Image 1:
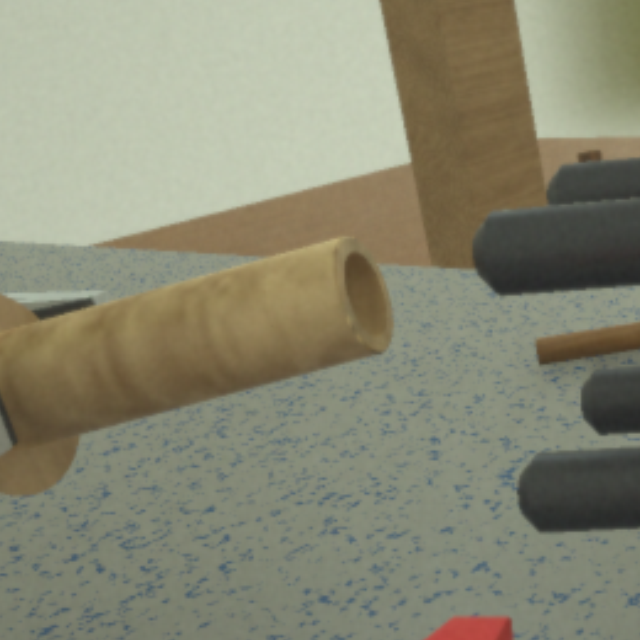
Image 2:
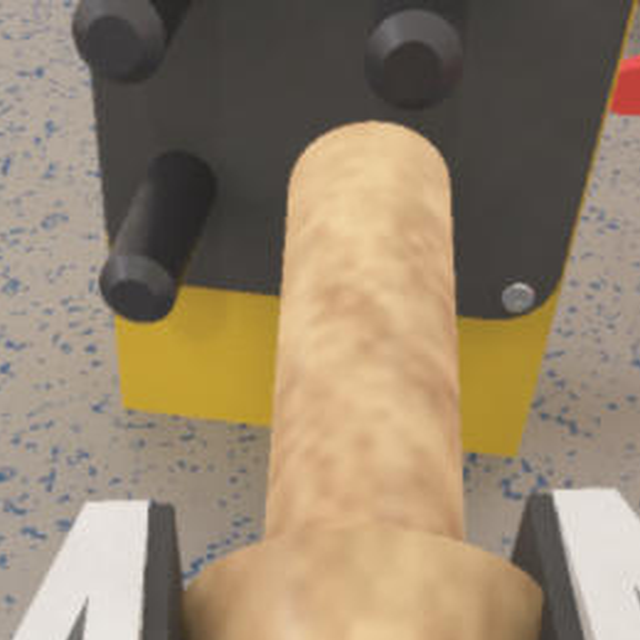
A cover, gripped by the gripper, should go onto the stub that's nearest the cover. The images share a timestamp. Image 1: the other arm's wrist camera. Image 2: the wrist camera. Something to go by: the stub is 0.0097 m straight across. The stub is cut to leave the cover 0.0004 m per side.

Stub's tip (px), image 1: [481, 255]
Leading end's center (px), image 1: [366, 294]
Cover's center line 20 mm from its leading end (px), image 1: [209, 337]
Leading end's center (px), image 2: [368, 190]
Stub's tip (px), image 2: [411, 71]
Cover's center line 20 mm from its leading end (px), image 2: [366, 352]
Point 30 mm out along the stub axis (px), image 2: [383, 236]
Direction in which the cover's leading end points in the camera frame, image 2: [0.07, -0.85, 0.52]
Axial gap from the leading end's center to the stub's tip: 15.8 mm
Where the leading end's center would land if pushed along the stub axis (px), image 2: [384, 110]
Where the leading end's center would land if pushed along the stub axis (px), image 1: [494, 284]

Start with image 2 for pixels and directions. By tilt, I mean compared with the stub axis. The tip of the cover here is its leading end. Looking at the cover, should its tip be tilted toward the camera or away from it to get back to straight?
away

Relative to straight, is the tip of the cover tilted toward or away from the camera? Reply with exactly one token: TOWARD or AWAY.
TOWARD

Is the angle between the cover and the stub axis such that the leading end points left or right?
Left

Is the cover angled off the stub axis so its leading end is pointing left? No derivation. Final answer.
Yes

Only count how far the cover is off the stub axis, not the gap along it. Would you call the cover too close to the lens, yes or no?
No

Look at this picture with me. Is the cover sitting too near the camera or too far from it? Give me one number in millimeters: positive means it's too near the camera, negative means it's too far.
-4.2 mm
